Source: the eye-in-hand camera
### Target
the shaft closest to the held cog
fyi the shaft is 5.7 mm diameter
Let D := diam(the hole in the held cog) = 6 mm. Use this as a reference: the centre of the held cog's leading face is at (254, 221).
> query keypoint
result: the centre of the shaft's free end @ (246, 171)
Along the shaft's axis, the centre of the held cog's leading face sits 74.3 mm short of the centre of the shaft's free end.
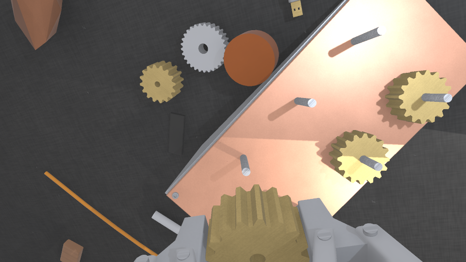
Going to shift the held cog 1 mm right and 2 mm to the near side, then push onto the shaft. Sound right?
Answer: No. Swing the held cog's tail end 4 degrees right and 18 degrees to the near side, pivoting on its leading end. Then make that move, and push it straight on.
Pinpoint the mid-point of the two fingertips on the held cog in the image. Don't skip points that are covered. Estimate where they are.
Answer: (254, 225)
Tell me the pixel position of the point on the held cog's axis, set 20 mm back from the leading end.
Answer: (257, 258)
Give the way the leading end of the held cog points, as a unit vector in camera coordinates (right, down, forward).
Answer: [0.00, -0.44, 0.90]
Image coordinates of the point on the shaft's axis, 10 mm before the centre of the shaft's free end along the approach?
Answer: (247, 176)
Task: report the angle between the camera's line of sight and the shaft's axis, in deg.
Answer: 15 degrees
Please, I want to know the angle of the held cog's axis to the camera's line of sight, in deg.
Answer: 42 degrees
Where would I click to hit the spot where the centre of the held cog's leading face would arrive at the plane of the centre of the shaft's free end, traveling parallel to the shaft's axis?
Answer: (245, 175)
